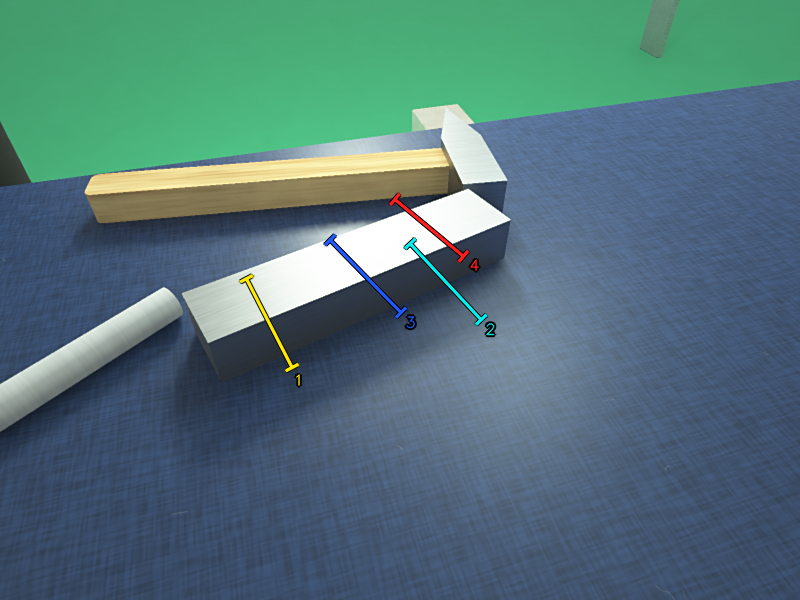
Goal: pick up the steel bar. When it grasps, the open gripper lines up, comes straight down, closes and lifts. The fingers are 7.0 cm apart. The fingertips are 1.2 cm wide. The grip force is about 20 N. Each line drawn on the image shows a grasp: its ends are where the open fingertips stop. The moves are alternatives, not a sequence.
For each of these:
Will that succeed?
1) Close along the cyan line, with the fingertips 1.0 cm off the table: No
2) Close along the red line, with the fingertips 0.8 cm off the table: No
